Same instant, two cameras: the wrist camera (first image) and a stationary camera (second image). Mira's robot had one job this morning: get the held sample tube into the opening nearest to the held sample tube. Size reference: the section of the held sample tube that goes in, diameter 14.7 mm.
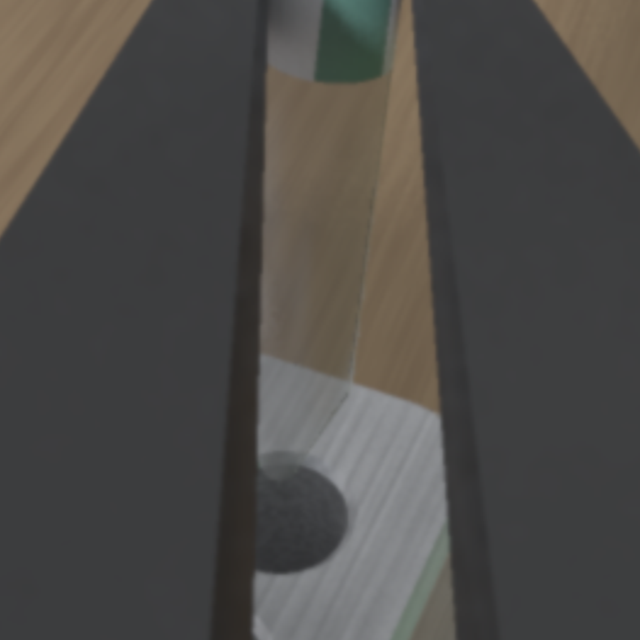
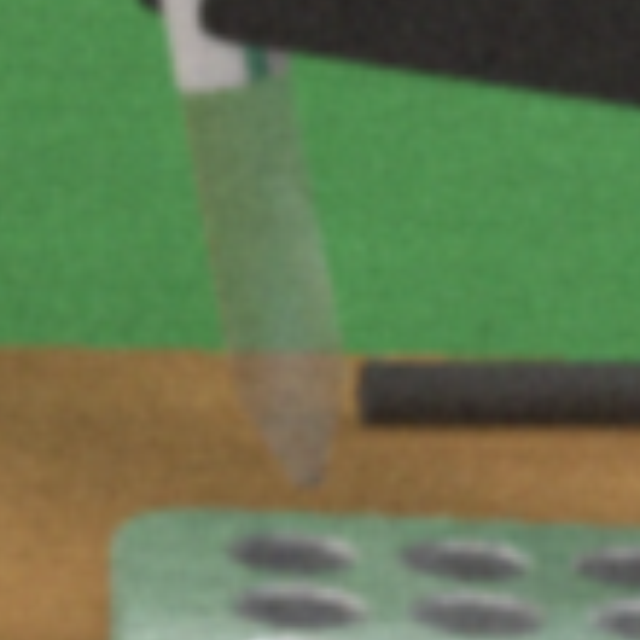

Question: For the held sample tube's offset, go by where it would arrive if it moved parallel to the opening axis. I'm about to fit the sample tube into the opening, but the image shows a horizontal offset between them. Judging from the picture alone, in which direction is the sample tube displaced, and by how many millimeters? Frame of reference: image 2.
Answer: Right, 1.7 mm.

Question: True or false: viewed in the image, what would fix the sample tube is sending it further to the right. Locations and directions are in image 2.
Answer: False

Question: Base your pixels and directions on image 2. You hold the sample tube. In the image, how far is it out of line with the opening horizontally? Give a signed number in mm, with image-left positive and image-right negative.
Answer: -1.7 mm

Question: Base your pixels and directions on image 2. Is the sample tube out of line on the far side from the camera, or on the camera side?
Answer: On the far side from the camera, 0.9 mm.

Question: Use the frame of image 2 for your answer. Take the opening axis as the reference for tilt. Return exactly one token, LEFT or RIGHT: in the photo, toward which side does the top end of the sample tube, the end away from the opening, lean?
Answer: LEFT

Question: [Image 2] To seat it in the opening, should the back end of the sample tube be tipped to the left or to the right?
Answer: right
